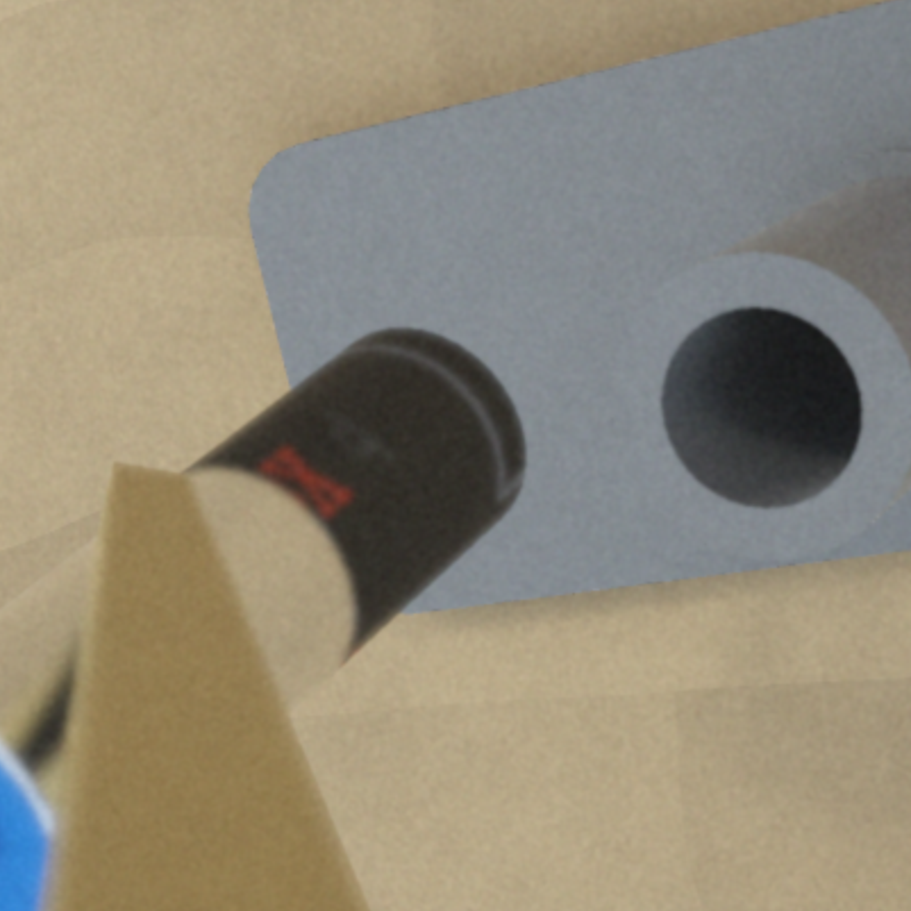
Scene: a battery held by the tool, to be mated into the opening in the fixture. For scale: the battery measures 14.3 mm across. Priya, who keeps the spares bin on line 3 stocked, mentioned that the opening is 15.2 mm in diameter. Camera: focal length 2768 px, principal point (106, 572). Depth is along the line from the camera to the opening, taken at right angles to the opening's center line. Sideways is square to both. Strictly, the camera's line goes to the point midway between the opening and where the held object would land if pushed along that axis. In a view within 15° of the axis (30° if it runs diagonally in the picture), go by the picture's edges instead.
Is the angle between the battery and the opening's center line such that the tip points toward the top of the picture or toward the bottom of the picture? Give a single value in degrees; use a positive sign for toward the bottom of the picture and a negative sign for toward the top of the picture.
-6
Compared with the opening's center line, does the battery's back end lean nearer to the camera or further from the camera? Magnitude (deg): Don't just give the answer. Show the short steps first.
Tip at (425, 432)
30 mm back along its center line: (164, 650)
If it were straight, that would be at (187, 561)
The difference has a component of 72.0 px further from the camera
At about 15.21 px/mm, that's 72.0 / 15.21 = 4.7 mm
Its back end leans asin(4.7 / 30) = 9° that way, so its tip points nearer to the camera
Final answer: further, 9°
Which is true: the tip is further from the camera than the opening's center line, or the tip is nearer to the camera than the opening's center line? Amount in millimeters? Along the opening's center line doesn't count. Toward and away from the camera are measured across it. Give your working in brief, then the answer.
Tip at (425, 432), opening at (760, 408)
Gap along the axis ≈ 41.0 mm
Pushed straight in, it lands at (658, 305)
Its miss has a component of 31.6 px further from the camera
Scale that way ≈ 12.77 px/mm
Offset = 31.6 / 12.77 = 2.5 mm
Final answer: further, 2.5 mm
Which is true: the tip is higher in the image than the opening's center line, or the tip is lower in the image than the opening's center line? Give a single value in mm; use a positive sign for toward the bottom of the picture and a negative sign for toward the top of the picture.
-10.4
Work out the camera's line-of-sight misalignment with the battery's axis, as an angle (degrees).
38°
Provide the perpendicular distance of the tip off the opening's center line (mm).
10.7 mm
